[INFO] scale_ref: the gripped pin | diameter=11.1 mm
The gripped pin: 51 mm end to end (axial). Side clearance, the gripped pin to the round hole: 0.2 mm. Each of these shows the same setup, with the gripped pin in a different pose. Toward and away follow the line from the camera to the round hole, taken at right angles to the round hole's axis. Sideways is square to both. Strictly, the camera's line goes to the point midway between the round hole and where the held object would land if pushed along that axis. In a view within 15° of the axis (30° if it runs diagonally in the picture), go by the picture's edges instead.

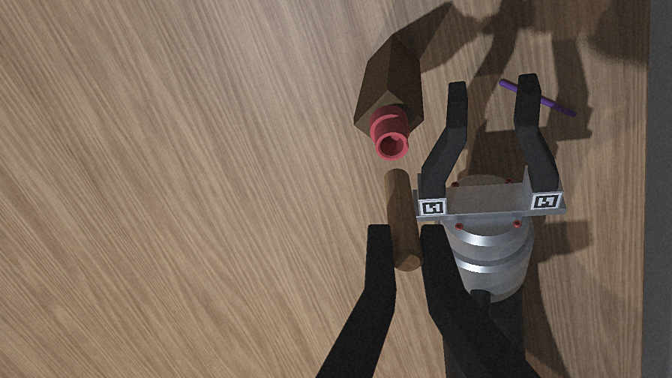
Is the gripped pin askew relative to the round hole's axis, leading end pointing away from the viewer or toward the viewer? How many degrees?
0°
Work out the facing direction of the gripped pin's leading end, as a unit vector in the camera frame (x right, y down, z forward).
[0.02, -0.61, 0.79]

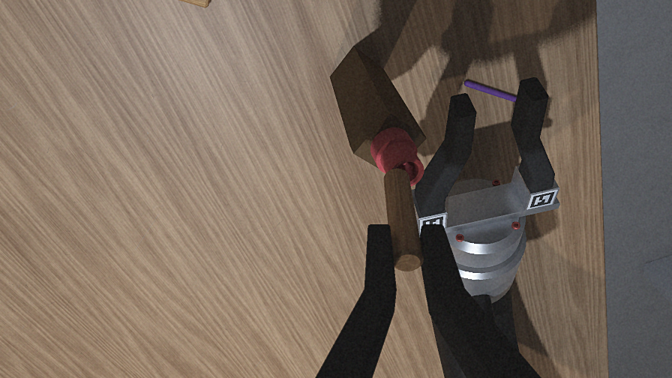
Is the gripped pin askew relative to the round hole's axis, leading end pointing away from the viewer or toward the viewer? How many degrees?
away, 7°
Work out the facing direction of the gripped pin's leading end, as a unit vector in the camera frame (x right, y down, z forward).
[0.02, -0.61, 0.79]

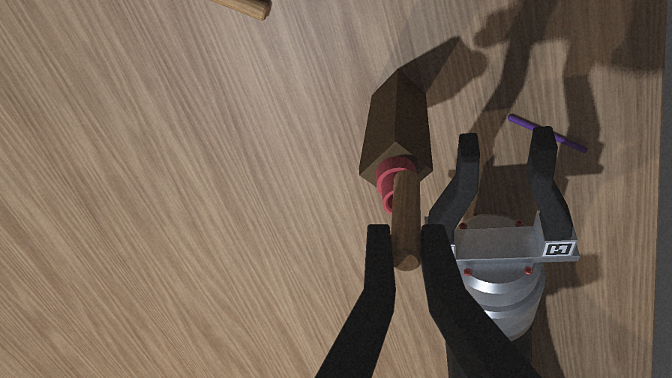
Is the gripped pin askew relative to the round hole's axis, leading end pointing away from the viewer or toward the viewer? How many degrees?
away, 2°
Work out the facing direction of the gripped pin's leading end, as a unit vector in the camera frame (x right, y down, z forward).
[0.13, -0.59, 0.79]

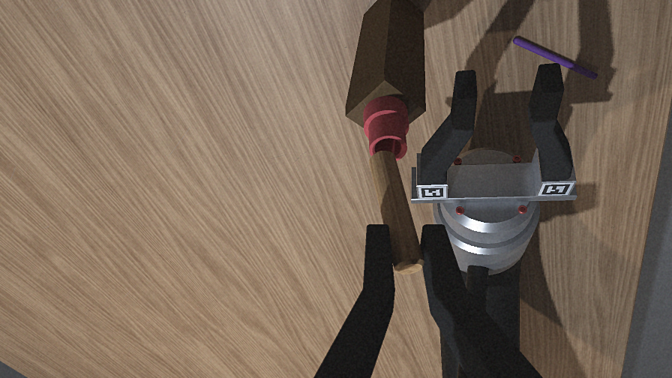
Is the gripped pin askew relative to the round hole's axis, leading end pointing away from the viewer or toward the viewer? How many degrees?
toward, 8°
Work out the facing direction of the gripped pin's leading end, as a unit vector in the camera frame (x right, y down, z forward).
[-0.15, -0.82, 0.55]

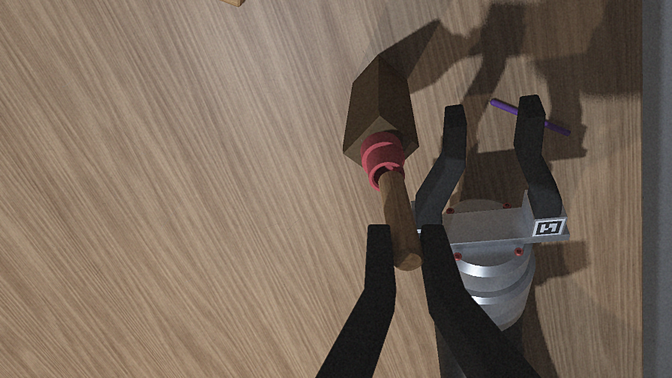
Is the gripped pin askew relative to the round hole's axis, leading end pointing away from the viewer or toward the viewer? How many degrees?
0°
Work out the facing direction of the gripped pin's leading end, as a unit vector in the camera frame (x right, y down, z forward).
[-0.03, -0.58, 0.81]

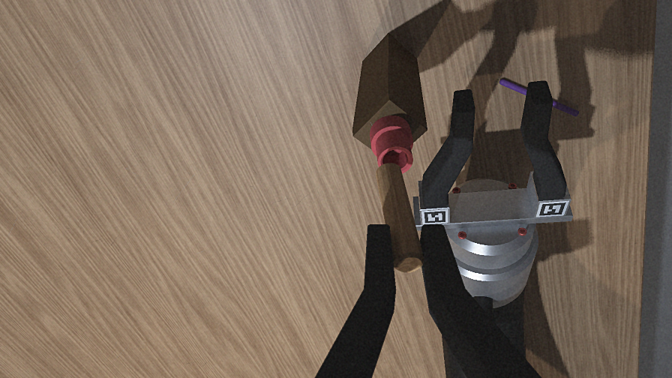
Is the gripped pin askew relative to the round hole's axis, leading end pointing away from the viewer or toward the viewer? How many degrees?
toward, 4°
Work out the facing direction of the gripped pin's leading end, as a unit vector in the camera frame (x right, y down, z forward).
[-0.07, -0.68, 0.73]

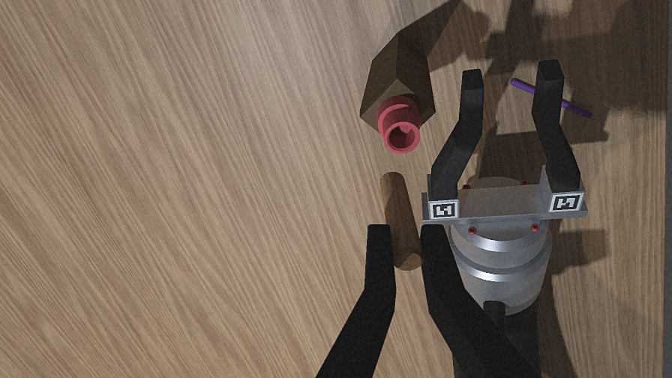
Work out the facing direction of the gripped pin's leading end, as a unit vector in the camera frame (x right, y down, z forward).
[-0.02, -0.57, 0.82]

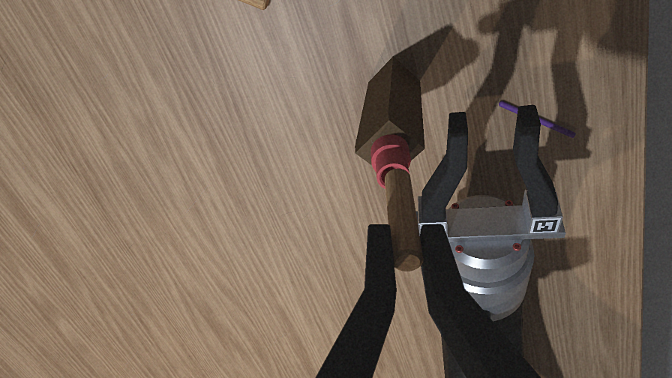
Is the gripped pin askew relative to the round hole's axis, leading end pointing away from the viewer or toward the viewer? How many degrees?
0°
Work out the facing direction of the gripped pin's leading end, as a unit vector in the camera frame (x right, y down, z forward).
[0.03, -0.61, 0.79]
